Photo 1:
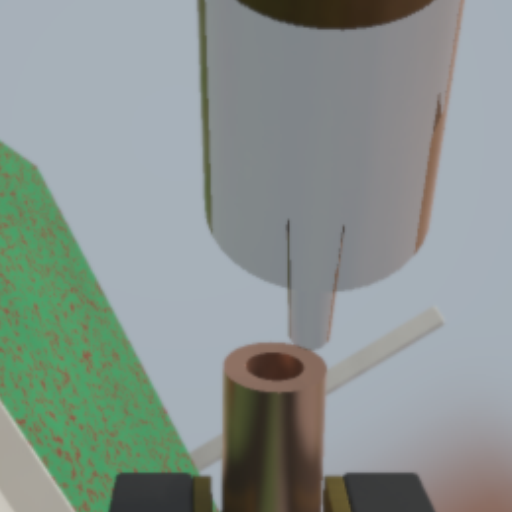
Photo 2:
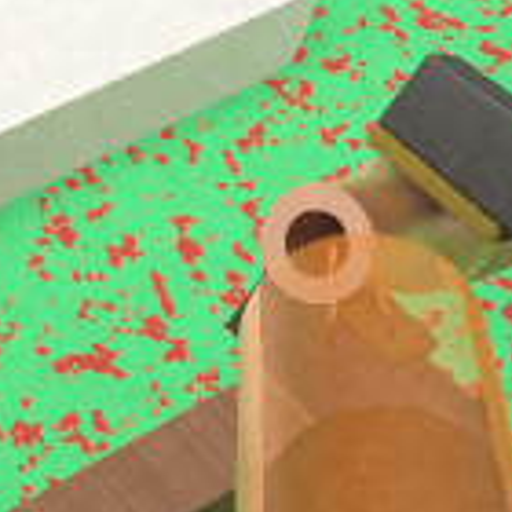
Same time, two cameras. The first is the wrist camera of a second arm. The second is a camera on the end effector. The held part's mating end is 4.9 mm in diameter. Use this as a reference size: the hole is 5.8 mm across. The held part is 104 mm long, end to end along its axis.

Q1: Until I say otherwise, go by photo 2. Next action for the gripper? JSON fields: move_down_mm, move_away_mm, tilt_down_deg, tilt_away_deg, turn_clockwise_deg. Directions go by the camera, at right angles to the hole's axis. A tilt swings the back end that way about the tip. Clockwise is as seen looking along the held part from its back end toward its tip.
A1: {"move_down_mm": -1.6, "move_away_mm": 4.7, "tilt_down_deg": -23, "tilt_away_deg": 15, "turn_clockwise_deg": 0}
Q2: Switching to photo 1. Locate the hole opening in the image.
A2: (274, 366)
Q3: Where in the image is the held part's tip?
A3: (309, 333)
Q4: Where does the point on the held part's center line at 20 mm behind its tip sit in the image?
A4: (317, 188)
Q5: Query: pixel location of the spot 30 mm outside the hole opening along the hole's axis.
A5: (282, 72)
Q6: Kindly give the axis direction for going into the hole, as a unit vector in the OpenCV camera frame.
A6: [0.00, 0.95, 0.30]
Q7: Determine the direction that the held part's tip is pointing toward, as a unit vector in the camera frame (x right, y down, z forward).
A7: [0.04, 0.71, 0.70]
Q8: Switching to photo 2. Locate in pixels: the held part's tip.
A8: (352, 254)
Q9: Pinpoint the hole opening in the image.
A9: (316, 243)
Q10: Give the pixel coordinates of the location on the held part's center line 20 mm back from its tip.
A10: (364, 360)
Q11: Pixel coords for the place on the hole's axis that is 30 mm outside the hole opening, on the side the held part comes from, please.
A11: (186, 274)
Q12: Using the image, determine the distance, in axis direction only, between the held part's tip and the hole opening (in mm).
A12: 5.7 mm
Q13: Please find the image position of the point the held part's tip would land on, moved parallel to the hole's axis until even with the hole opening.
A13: (372, 249)
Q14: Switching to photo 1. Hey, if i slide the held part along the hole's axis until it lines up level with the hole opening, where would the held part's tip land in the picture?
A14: (307, 387)
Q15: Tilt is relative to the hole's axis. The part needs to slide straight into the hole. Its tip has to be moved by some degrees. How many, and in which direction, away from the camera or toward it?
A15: 26.9 degrees, toward the camera.
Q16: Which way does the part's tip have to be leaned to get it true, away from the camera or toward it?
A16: Toward
